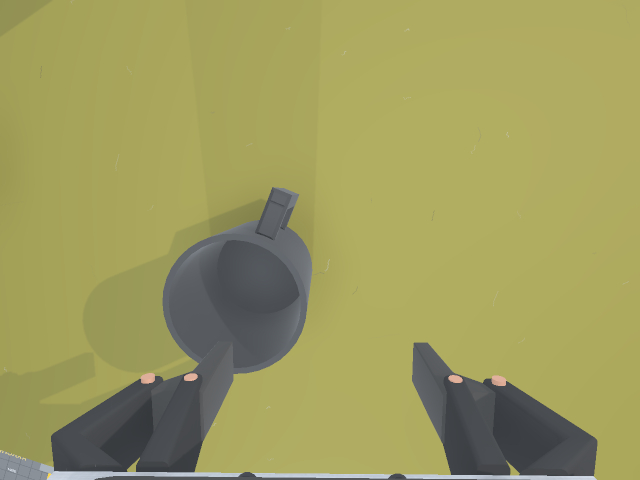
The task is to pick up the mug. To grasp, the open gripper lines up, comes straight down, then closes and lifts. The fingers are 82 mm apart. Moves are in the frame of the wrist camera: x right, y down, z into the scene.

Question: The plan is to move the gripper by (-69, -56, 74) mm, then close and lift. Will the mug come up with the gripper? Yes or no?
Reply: No
